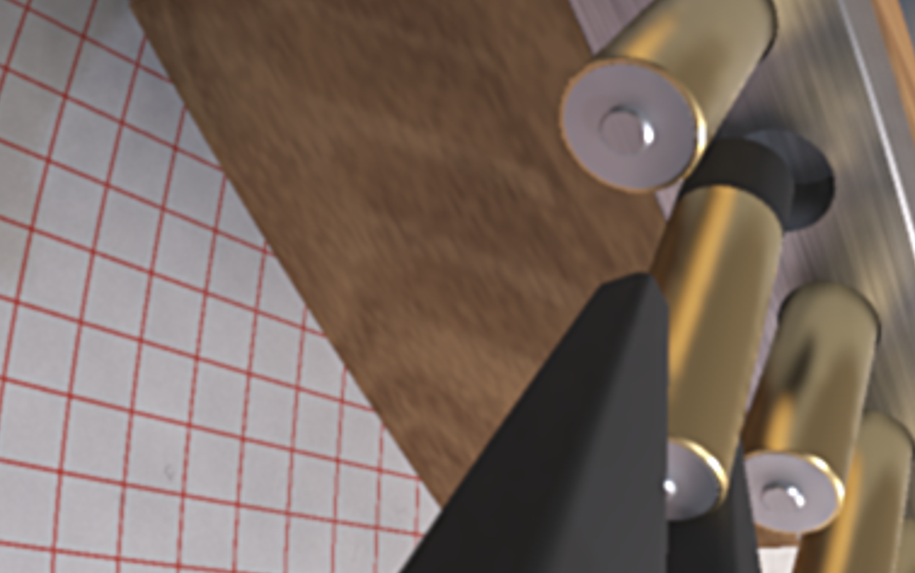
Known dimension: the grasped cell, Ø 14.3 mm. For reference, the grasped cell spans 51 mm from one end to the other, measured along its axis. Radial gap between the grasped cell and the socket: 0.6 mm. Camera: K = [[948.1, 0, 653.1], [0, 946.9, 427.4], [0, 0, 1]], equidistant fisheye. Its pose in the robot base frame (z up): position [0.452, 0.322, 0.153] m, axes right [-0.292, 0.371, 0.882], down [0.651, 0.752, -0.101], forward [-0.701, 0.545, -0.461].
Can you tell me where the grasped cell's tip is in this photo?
(740, 181)

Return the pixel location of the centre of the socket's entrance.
(778, 182)

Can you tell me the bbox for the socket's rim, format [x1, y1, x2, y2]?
[722, 130, 835, 231]

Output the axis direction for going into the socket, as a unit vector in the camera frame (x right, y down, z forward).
[0.29, -0.65, 0.70]

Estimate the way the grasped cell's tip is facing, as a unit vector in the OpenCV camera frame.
[0.23, -0.75, 0.62]

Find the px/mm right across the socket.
7.5

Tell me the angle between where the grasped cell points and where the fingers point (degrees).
10

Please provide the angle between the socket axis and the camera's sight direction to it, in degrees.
29

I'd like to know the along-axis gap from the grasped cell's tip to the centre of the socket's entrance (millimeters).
2.8

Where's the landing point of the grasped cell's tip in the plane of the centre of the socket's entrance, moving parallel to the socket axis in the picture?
(744, 172)

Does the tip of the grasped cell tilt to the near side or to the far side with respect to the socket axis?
near side

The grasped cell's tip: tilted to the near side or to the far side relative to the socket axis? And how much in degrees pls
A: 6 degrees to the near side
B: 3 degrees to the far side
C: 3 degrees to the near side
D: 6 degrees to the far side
A

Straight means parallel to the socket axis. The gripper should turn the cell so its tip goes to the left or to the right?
So the tip goes to the right.

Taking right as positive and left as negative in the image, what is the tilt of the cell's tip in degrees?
-5°

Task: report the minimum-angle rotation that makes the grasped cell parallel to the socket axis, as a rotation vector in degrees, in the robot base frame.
[0, 0, -8]

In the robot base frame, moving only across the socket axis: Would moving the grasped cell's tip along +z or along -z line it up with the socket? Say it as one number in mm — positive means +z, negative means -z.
4.0

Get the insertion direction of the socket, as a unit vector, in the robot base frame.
[-1.00, 0.00, 0.00]

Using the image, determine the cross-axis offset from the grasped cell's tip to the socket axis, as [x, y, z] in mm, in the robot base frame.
[0.0, 2.4, 4.0]
